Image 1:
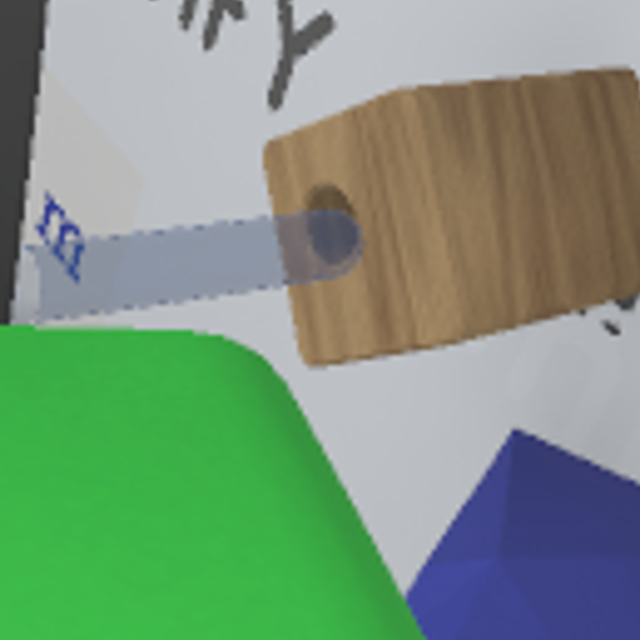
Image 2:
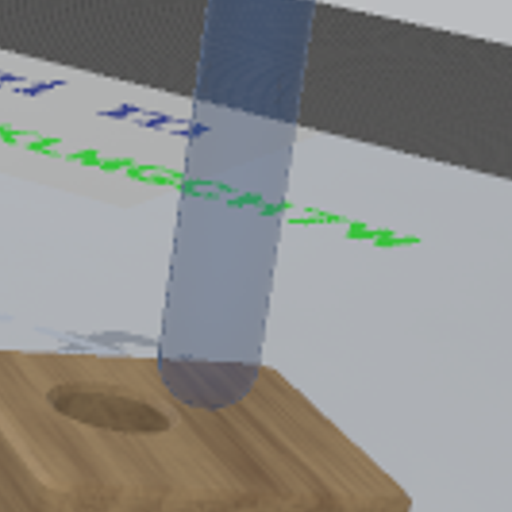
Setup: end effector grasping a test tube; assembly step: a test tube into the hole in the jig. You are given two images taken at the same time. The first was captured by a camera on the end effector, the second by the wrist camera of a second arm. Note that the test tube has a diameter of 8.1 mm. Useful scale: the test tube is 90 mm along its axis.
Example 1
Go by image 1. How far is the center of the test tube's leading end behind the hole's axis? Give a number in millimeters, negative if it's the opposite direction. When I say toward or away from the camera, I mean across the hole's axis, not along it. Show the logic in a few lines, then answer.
Image 1: leading end at (355, 240), hole at (327, 226)
Image 2: leading end at (201, 405), hole at (113, 407)
Let g be the gap along the axis, d the offset away from image 1's camera, and s the offset downward in image 1
s ≈ 2.2 mm
In image 1 it looks -3.1 mm out along the axis: 0.76 g + 0.65 d - 0.01 s = -3.1
In image 2 it looks 7.0 mm across the axis (right is positive): -0.95 d + 0.32 s = 7.0
Solving: g = 1.6 mm, d = -6.6 mm
=> -6.6
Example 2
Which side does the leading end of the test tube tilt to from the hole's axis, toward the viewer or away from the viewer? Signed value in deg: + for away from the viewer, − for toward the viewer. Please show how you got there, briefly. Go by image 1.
Leading end at (355, 240)
30 mm back along its center line: (146, 269)
If it were straight, that would be at (151, 274)
The difference has a component of 5.0 px away from the viewer
At about 4.94 px/mm, that's 5.0 / 4.94 = 1.0 mm
Its rear end leans asin(1.0 / 30) = 2° that way, so its leading end points toward the viewer
=> -2
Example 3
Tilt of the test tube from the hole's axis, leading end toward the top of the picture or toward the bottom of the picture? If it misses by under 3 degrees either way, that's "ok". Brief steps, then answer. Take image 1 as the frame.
Leading end at (355, 240)
30 mm back along its center line: (146, 269)
If it were straight, that would be at (151, 274)
The difference has a component of 5.9 px toward the top of the picture
At about 9.21 px/mm, that's 5.9 / 9.21 = 0.6 mm
Its rear end leans asin(0.6 / 30) = 1° that way, so its leading end points toward the bottom of the picture
=> ok
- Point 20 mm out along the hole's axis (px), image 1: (199, 247)
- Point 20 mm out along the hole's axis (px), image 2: (154, 179)
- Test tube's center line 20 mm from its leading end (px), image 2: (235, 173)
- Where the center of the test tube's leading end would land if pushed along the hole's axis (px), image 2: (198, 422)
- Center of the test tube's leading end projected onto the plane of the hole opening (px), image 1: (364, 238)
